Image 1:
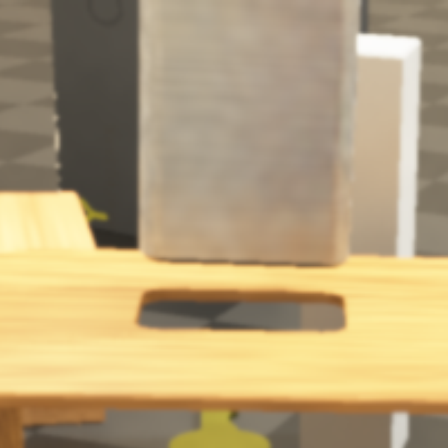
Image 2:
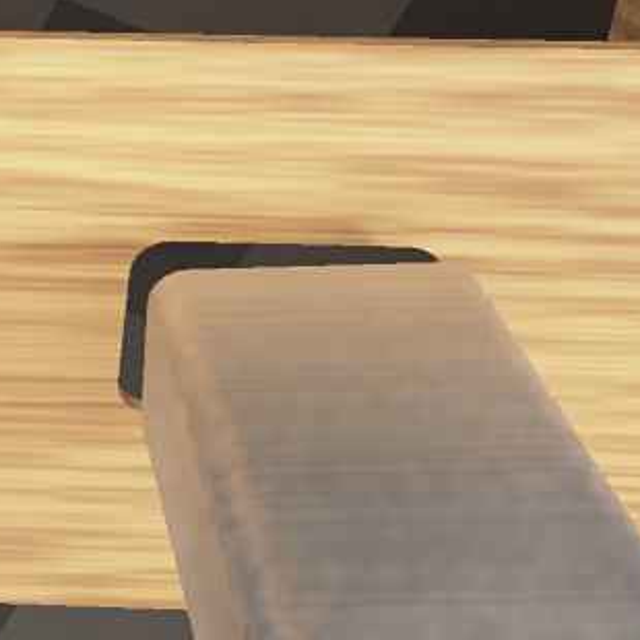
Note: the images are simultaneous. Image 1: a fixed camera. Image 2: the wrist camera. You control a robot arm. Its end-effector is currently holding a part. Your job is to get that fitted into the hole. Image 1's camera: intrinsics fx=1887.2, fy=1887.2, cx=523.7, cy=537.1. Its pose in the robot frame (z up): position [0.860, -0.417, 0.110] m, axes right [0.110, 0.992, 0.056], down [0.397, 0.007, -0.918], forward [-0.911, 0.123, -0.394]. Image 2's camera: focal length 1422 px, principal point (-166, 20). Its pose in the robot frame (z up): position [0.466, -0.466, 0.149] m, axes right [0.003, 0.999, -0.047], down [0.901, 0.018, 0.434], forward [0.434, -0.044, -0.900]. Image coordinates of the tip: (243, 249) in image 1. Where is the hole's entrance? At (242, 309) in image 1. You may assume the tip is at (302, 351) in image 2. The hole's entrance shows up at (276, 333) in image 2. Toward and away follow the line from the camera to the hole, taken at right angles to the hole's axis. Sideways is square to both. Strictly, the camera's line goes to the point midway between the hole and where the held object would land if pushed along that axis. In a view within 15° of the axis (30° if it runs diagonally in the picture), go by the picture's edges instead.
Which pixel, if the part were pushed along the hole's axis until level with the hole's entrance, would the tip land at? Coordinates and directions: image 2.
(282, 299)

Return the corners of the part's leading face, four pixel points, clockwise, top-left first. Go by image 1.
(150, 229), (333, 237), (342, 269), (147, 262)

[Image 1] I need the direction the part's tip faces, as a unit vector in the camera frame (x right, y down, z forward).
[-0.08, 0.92, 0.39]

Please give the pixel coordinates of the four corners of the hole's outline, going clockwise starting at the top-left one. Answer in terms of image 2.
(132, 239), (450, 247), (411, 421), (114, 412)

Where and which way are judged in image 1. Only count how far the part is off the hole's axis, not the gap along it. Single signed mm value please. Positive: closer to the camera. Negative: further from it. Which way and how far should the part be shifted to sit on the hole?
5

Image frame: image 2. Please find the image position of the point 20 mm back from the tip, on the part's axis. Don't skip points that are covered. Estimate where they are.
(363, 495)

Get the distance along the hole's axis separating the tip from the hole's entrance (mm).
9

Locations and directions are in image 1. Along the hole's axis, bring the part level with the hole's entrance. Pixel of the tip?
(244, 301)

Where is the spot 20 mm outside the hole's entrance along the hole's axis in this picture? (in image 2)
(324, 464)

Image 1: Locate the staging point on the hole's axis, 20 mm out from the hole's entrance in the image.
(242, 186)

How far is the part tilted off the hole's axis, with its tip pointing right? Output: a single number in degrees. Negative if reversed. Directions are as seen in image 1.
-1.4

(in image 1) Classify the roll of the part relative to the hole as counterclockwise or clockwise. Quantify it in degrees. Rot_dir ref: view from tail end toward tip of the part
2.8° counterclockwise

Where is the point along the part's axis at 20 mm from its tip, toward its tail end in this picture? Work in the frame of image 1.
(246, 124)

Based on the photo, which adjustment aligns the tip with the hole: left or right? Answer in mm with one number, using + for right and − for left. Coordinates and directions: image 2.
-2

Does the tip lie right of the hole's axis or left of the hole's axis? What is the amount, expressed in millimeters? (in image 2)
2 mm right
